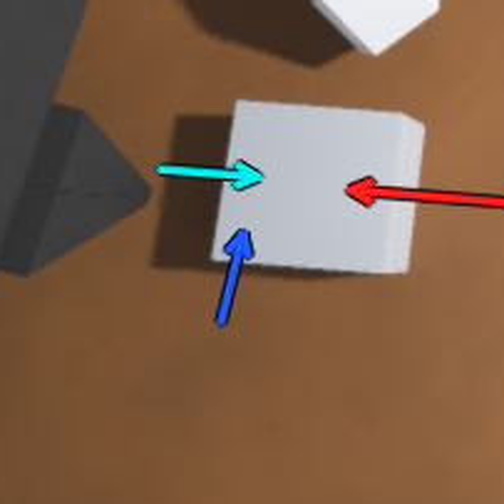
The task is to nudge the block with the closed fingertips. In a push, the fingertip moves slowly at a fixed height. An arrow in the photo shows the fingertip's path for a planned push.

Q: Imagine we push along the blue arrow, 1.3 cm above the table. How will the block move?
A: It slides, and turns clockwise by about 15° (seen from above).
